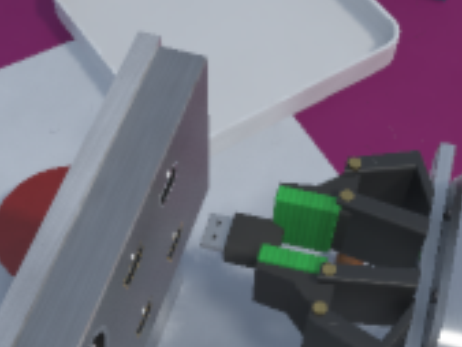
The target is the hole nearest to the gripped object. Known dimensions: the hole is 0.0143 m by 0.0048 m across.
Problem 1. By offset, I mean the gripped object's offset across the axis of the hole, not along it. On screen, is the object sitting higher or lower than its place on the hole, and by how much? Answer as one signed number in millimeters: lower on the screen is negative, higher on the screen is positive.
+7 mm
